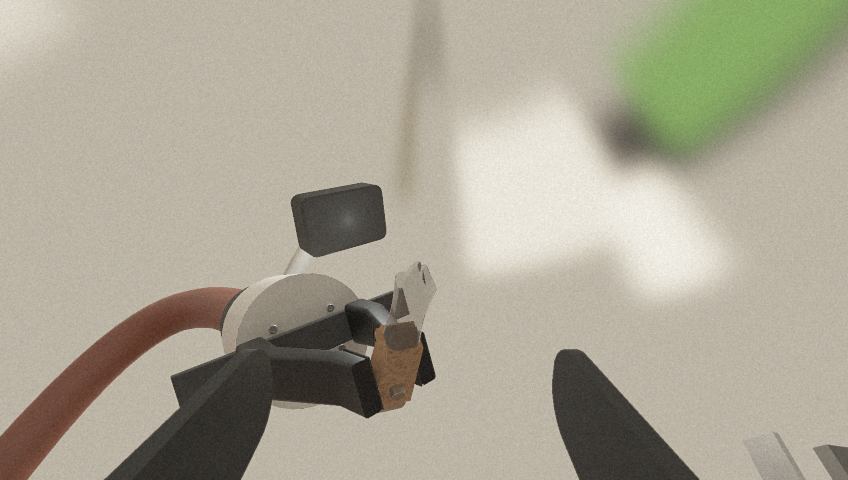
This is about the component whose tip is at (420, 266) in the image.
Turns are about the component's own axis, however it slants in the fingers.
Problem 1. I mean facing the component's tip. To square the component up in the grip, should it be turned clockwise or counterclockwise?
Counterclockwise

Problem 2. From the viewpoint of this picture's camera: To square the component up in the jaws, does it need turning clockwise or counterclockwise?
Counterclockwise
